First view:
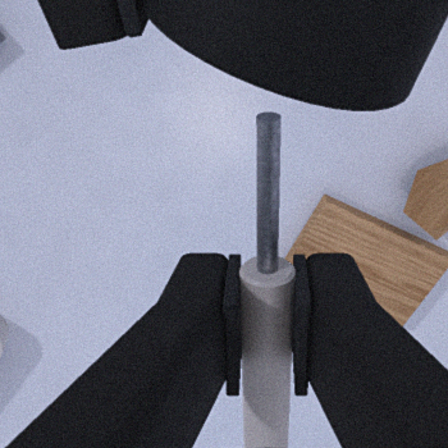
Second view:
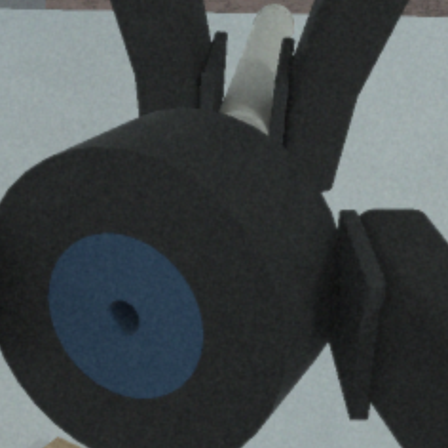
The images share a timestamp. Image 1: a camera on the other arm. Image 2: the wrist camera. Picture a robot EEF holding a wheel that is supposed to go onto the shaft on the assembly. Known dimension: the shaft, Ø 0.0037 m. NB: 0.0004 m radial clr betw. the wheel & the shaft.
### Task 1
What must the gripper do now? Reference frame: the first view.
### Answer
Tilt the wheel's rear end 18° left, pivoting on its leading end. Move the wheel 1 mm left and 5 mm to the near side. Then slide it straight on.
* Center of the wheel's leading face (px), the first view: [276, 41]
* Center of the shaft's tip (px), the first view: [268, 116]
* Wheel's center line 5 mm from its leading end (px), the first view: [288, 6]
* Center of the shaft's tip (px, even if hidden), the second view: [220, 201]
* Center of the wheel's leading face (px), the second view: [201, 257]
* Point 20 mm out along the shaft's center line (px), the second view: [201, 262]
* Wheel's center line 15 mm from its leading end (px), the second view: [148, 298]
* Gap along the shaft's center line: 9 mm
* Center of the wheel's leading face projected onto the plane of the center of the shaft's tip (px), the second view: [210, 229]
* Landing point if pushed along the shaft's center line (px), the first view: [275, 105]

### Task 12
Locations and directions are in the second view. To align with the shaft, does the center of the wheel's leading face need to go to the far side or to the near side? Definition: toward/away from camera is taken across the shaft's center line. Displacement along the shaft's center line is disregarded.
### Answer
Near side

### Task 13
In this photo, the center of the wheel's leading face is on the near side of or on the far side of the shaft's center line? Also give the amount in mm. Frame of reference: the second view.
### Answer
Far side, 5 mm
